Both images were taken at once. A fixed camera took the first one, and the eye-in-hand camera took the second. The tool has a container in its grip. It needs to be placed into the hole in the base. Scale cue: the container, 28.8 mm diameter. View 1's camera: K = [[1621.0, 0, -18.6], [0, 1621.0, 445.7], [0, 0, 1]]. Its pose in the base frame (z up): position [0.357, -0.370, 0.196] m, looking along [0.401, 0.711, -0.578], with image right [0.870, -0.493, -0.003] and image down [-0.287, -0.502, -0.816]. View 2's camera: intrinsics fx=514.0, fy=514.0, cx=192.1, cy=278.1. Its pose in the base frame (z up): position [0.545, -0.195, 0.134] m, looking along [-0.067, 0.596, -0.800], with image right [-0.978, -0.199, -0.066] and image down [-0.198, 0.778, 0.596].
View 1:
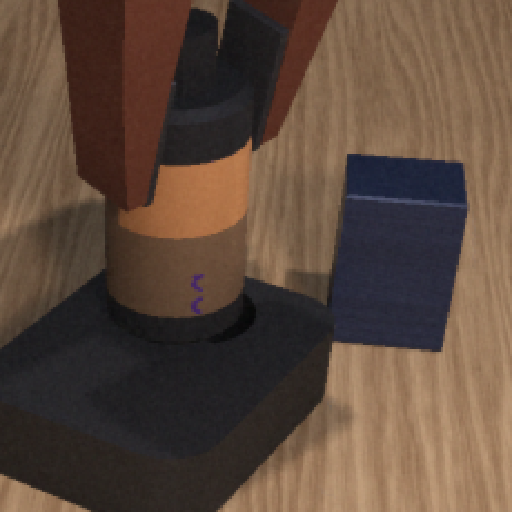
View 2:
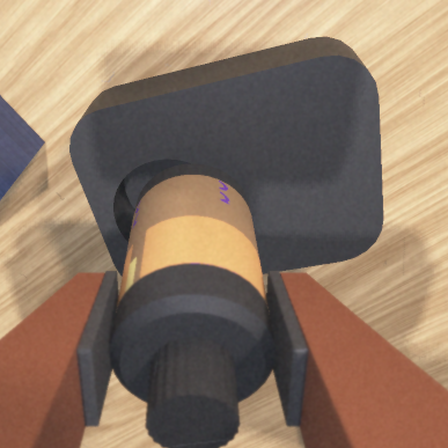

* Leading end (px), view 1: (173, 311)
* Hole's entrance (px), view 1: (186, 308)
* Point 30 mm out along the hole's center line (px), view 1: (196, 182)
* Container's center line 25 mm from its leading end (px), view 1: (176, 208)
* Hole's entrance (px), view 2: (171, 213)
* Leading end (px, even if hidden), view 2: (192, 213)
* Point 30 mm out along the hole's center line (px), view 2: (156, 283)
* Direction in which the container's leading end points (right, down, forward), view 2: [0.00, -0.60, 0.80]
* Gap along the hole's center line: 2.2 mm
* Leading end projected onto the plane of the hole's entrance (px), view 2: (193, 209)
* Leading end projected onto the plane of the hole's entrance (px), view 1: (173, 320)

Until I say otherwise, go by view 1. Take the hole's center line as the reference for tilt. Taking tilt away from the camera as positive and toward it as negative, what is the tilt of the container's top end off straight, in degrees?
-3°

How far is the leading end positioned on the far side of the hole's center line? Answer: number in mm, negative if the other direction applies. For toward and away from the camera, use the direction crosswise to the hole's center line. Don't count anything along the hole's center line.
-5.4

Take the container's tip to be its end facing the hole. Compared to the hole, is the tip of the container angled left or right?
Right.

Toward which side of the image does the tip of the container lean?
Right
